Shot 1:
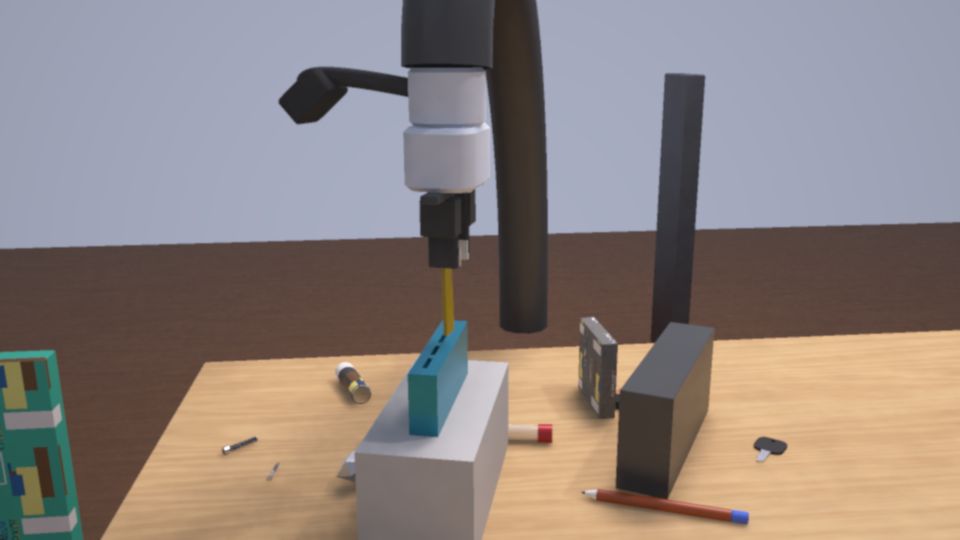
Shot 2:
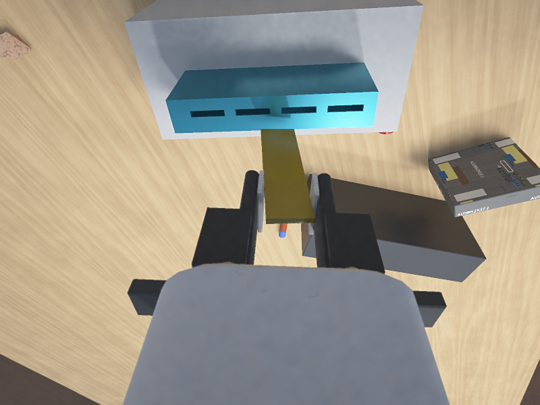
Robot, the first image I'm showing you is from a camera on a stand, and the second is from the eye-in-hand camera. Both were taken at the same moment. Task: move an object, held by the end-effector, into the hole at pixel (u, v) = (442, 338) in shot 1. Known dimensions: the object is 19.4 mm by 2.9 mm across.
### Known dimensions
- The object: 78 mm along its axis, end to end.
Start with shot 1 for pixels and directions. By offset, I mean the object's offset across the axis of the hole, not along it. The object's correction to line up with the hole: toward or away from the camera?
Away
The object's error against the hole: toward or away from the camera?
Toward
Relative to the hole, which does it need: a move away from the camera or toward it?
away
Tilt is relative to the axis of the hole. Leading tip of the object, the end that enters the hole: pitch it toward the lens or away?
Away
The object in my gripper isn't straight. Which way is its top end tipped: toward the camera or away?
Away from the camera.
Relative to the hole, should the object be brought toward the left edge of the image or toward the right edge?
It should be brought toward the left edge.
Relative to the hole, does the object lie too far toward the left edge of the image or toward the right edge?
It lies too far toward the right edge.
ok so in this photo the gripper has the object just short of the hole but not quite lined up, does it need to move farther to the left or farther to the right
farther to the left
